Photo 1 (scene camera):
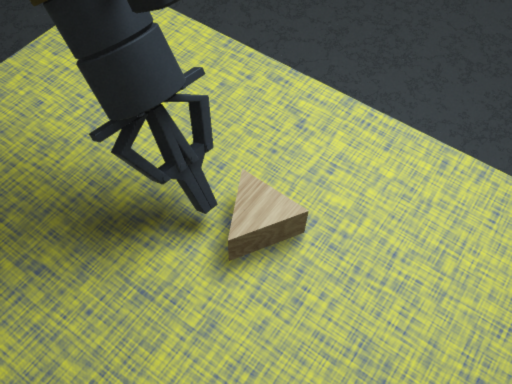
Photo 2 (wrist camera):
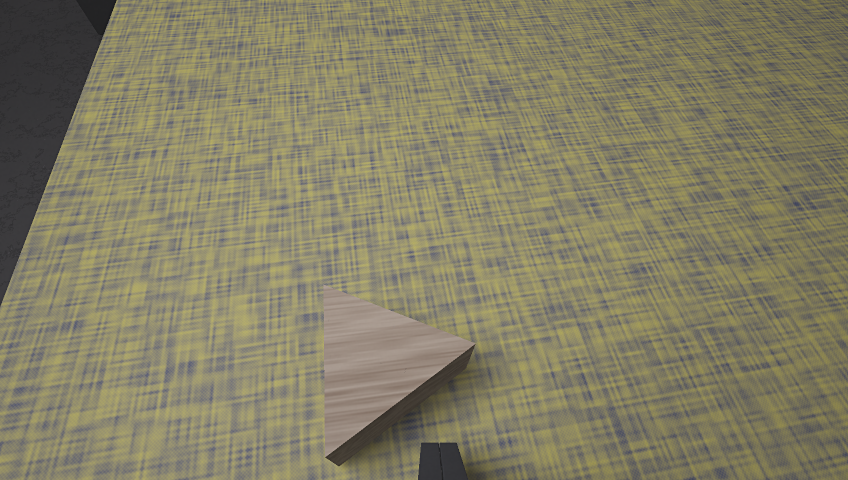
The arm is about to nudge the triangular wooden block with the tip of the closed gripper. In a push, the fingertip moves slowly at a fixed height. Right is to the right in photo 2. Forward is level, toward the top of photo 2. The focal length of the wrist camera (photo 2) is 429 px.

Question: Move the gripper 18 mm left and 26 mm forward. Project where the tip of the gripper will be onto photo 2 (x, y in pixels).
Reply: (391, 386)

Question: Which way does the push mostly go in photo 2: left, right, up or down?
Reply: up

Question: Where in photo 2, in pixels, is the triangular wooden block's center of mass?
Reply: (378, 368)

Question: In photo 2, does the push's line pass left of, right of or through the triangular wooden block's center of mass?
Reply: Through it

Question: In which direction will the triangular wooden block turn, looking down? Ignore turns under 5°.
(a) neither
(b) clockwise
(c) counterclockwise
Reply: a
